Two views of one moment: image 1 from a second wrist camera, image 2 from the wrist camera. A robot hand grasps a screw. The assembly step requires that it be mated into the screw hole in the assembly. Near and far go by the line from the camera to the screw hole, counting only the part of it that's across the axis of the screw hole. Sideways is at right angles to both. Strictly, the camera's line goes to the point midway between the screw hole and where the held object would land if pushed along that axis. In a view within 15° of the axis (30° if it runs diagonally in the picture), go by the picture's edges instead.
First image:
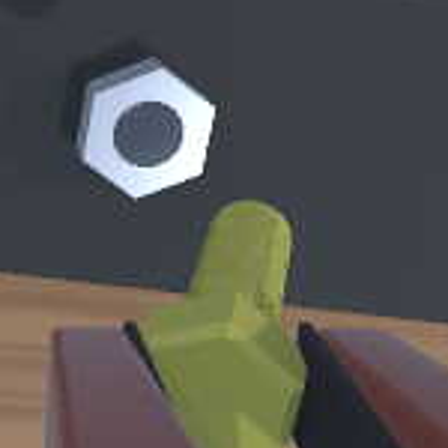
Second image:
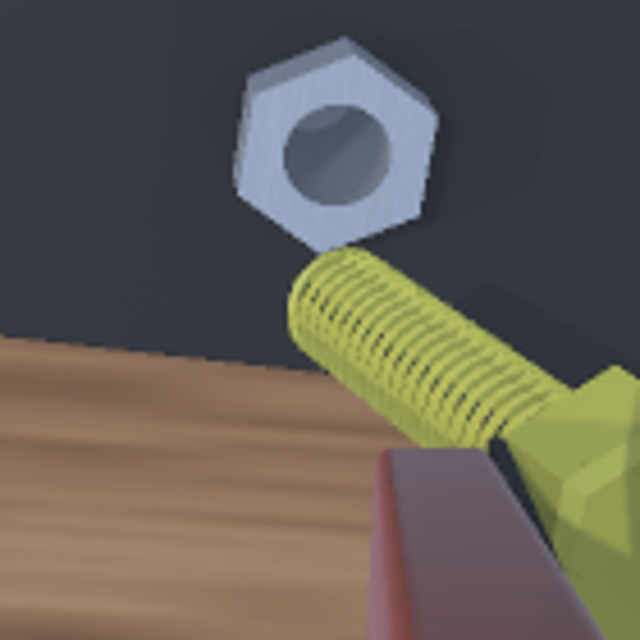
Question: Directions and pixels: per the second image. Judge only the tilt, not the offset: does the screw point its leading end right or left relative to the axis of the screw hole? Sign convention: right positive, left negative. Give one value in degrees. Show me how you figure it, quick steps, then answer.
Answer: Leading end at x=338, y=301
30 mm back along its center line: x=621, y=514
If it were straight, that would be at x=414, y=540
The difference has a component of 206.0 px right
At about 19.77 px/mm, that's 206.0 / 19.77 = 10.4 mm
Its back end leans asin(10.4 / 30) = 20° that way, so its leading end points left
Answer: -20
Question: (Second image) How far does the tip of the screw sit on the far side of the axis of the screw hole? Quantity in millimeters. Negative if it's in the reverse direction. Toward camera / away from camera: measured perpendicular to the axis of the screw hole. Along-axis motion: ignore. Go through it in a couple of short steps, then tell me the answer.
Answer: The second image: leading end at x=338, y=301, screw hole at x=337, y=156
The first image: leading end at x=249, y=235, screw hole at x=148, y=134
Let g be the gap along the axis, d the offset away from the second image's camera, and s the offset to the right in the second image
s ≈ -3.4 mm
In the second image it looks 8.9 mm out along the axis: 0.36 g + 0.93 d + 0.03 s = 8.9
In the first image it looks 13.7 mm out along the axis: 0.39 g - 0.89 d - 0.23 s = 13.7
Solving: g = 29.3 mm, d = -1.7 mm
Answer: -1.7
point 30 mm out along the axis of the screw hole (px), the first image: x=214, y=235
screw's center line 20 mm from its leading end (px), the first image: x=227, y=326
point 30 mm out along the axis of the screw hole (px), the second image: x=396, y=309
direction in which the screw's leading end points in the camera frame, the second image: [-0.36, -0.27, 0.90]
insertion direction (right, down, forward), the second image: [0.01, -0.30, 0.95]
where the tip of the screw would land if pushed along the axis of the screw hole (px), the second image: x=291, y=152
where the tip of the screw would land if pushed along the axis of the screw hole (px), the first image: x=178, y=136
